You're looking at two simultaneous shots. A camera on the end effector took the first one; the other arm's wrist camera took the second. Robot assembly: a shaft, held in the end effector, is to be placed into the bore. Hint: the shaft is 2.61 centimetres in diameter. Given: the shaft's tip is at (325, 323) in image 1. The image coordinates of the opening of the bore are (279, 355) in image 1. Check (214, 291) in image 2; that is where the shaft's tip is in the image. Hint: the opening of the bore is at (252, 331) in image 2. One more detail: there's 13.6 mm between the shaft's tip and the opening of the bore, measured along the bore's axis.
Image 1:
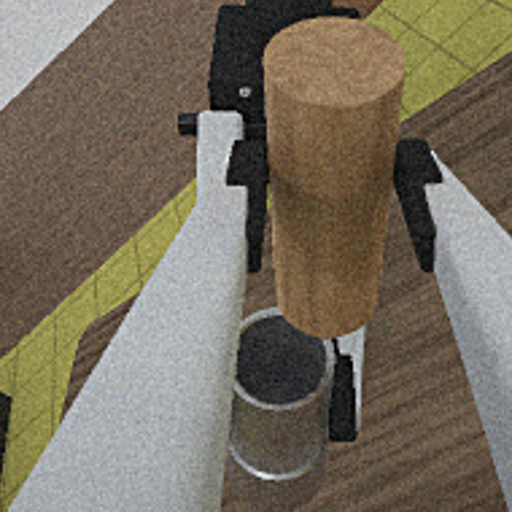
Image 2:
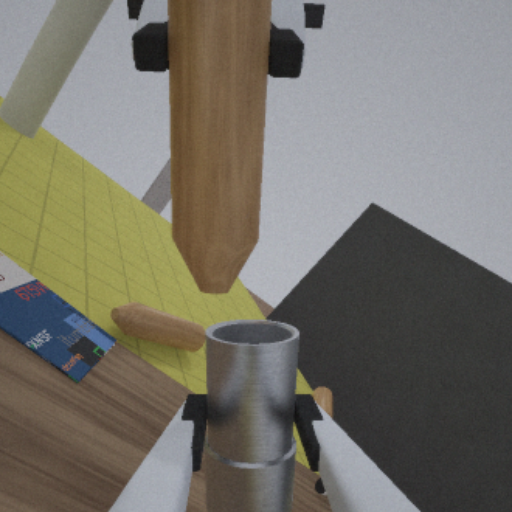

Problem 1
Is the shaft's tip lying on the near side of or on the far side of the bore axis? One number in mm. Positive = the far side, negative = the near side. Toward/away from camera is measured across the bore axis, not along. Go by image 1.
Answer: +3

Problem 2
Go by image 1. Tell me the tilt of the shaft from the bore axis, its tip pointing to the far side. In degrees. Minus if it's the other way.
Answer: +0.8
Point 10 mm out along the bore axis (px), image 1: (279, 336)
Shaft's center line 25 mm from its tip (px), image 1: (327, 269)
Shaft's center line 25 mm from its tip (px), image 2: (216, 205)
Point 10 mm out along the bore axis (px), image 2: (252, 301)
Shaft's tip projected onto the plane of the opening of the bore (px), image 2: (215, 332)
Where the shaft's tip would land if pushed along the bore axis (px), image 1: (322, 350)
